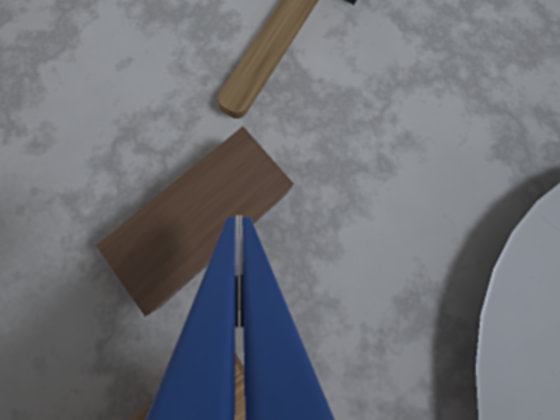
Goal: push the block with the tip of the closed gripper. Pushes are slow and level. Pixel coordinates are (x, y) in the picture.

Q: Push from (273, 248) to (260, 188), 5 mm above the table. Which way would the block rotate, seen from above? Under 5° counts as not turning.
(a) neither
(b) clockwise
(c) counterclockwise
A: c
